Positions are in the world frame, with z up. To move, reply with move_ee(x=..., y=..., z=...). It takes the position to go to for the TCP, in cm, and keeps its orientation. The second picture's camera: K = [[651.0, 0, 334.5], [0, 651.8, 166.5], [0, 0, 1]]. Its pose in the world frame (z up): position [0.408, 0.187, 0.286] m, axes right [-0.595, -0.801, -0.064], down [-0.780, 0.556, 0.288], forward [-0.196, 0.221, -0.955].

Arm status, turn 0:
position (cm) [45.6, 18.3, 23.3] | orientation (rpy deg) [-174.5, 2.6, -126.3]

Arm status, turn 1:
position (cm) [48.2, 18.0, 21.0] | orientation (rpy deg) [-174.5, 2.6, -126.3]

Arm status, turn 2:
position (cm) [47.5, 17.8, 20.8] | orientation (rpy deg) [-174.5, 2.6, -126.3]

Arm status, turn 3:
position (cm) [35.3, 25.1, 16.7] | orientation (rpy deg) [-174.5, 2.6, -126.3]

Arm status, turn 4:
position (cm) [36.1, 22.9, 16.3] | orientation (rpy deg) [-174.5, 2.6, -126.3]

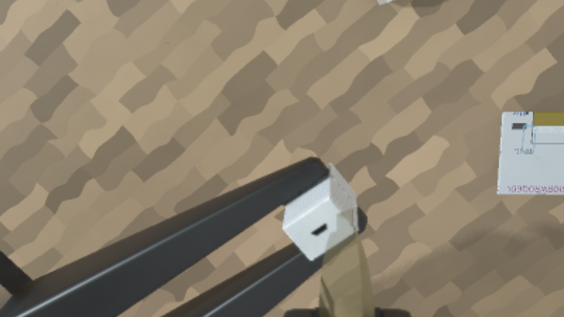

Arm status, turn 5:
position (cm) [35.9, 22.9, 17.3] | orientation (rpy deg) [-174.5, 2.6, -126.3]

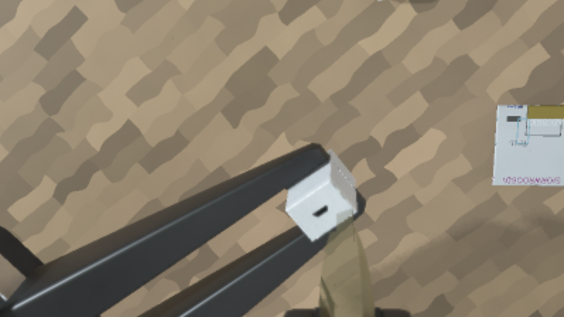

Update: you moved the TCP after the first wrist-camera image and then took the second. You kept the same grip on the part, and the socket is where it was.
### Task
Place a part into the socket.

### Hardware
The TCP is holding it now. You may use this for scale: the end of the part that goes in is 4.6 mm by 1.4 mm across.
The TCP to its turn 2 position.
move_ee(x=47.5, y=17.8, z=20.8)
